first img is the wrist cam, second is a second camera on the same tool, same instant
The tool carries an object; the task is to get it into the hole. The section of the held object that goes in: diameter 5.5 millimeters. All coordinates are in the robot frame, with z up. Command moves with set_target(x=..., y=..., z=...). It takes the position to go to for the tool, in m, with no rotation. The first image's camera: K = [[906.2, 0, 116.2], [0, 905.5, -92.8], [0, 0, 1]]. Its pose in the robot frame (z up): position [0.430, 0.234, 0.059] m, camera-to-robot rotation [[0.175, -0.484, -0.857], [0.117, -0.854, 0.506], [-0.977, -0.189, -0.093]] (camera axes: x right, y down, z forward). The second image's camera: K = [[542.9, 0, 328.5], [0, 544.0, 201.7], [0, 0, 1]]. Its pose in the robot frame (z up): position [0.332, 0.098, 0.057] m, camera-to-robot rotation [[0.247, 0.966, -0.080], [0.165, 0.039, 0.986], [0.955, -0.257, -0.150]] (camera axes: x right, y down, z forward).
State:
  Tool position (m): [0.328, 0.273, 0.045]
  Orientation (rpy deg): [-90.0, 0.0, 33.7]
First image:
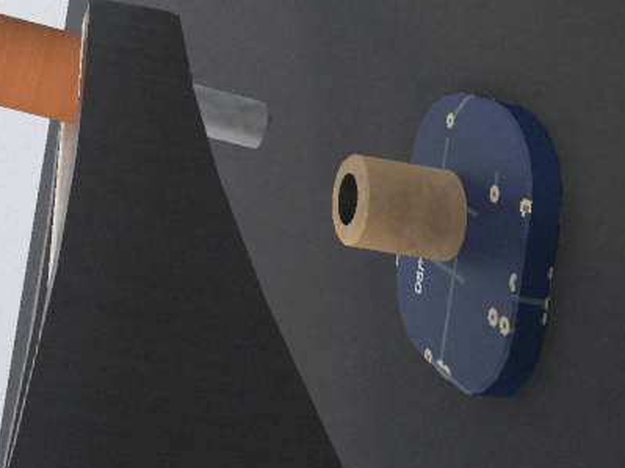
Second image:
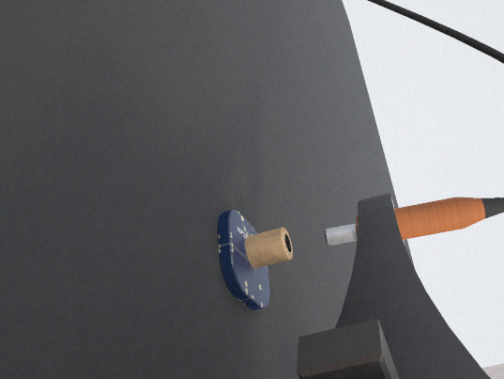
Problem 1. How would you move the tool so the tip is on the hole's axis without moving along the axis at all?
set_target(x=0.327, y=0.266, z=0.045)
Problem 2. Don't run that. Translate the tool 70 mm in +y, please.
set_target(x=0.328, y=0.343, z=0.045)
